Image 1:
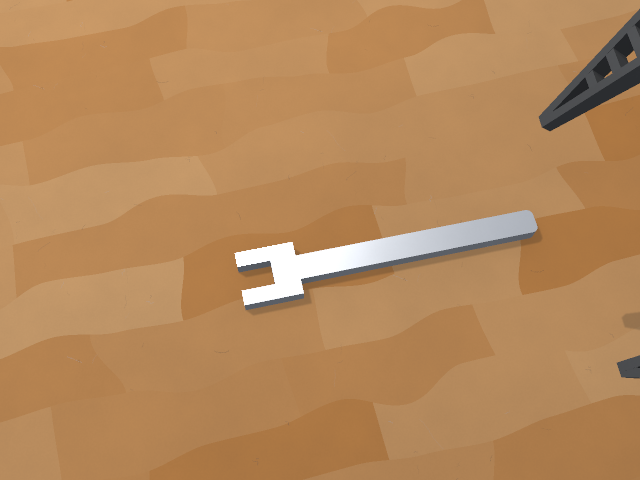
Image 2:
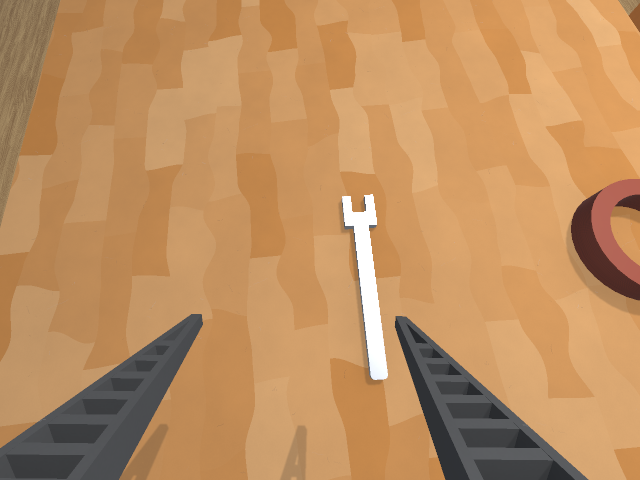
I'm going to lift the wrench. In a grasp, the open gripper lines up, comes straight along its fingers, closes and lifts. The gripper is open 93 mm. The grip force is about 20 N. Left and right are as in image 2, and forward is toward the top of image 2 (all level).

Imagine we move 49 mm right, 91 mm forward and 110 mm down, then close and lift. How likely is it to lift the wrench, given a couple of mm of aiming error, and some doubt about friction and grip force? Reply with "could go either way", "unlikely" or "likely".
could go either way
